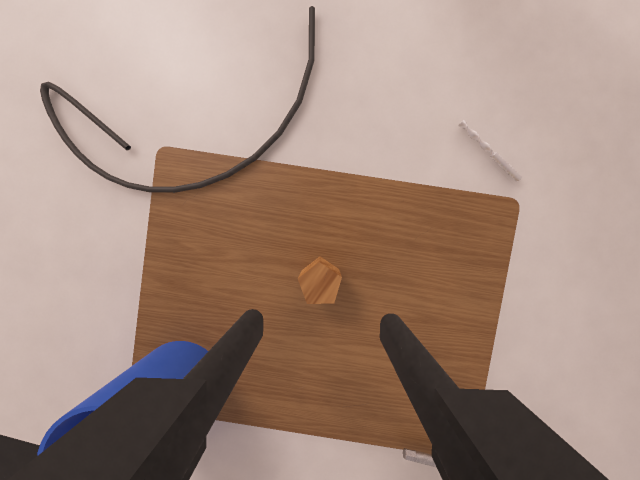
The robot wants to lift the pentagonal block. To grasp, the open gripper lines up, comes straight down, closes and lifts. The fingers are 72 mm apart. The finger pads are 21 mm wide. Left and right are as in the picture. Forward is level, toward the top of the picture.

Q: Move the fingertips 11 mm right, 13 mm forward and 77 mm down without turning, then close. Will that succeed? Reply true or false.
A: true

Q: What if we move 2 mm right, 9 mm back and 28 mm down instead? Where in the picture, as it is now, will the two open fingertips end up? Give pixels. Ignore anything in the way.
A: (275, 323) and (373, 326)

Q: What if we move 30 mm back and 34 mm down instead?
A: (274, 346) and (369, 349)

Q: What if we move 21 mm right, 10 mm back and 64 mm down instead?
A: (304, 308) and (386, 310)

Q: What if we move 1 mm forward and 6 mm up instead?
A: (261, 328) and (381, 331)

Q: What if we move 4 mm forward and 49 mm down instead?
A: (278, 297) and (366, 299)

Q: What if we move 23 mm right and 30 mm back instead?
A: (301, 373) and (416, 377)

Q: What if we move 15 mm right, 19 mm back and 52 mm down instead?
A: (297, 323) and (383, 326)

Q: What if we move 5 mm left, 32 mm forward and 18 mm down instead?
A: (262, 270) and (366, 273)
